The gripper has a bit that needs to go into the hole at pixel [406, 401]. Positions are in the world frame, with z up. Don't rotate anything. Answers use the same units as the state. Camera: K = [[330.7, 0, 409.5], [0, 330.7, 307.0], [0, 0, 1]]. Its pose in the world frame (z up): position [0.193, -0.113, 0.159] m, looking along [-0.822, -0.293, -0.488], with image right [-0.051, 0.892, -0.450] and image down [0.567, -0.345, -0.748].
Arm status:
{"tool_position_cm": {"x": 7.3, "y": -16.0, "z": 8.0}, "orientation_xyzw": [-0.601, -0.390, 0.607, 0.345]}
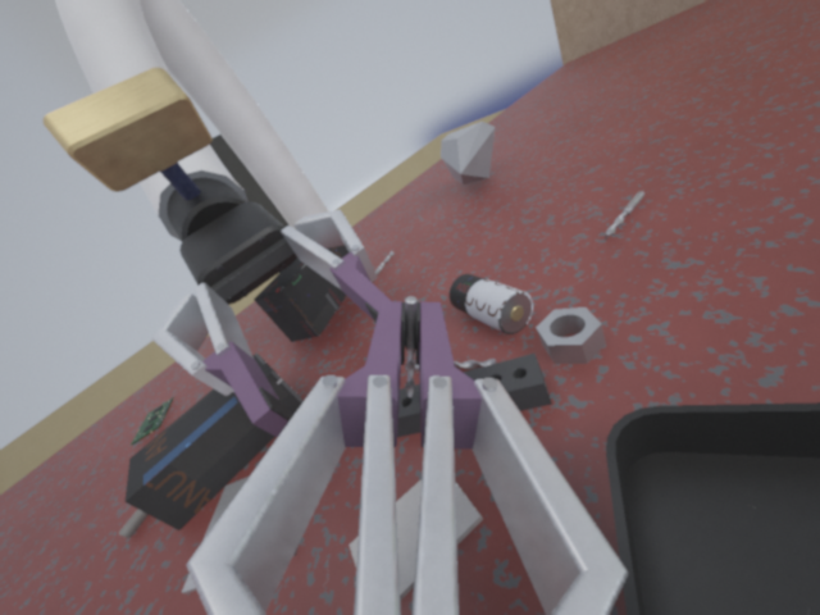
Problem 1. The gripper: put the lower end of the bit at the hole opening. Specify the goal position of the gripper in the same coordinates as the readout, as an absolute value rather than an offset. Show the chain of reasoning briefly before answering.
Now at {"x": 7.3, "y": -16.0, "z": 8.0}
Move by {"x": 0.0, "y": -0.4, "z": -0.5}
x: 7.3 + 0.0 = 7.3
y: -16.0 - 0.4 = -16.4
z: 8.0 - 0.5 = 7.5
So: {"x": 7.3, "y": -16.4, "z": 7.5}
